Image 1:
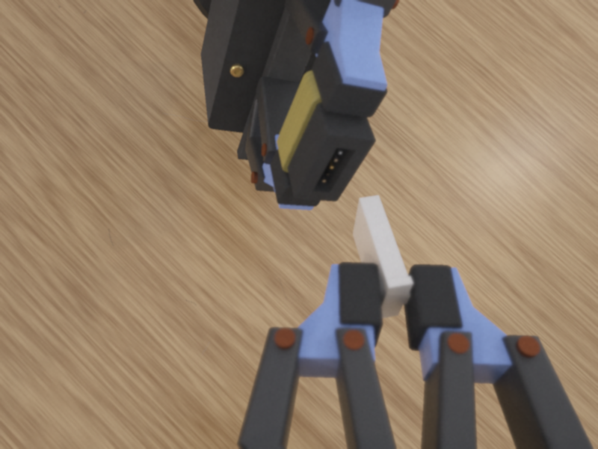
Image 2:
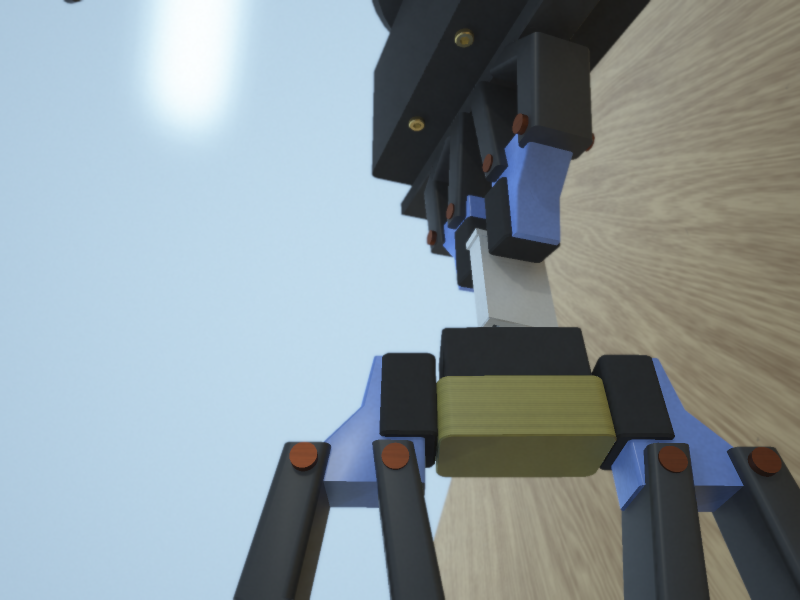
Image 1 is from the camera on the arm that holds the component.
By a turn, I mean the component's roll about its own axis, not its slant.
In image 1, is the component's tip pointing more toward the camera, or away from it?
Away
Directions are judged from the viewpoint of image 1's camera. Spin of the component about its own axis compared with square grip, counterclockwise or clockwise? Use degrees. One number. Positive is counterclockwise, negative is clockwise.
-0.5
